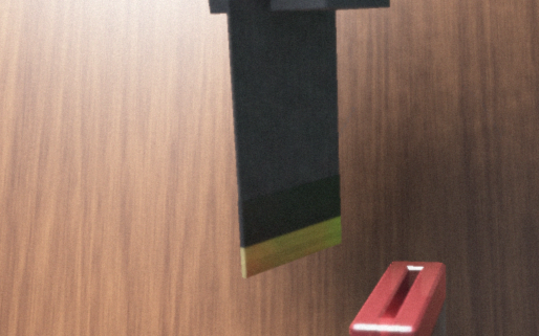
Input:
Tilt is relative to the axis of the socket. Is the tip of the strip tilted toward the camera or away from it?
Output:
away
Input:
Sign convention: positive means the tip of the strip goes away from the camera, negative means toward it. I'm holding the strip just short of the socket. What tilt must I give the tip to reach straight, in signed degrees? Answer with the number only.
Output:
-3
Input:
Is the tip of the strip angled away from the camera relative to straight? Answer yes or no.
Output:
yes
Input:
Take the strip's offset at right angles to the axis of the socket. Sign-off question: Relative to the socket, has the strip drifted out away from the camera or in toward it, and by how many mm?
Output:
Out away from the camera, 10.2 mm
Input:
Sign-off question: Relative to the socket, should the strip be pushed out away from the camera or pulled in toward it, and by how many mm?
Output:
In toward the camera, 10.2 mm
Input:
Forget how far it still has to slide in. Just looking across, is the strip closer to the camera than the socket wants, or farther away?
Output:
farther away
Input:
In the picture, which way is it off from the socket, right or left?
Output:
left
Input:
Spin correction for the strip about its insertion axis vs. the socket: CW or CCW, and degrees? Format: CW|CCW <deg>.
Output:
CCW 27
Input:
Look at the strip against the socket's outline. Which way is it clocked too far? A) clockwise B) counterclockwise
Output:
A
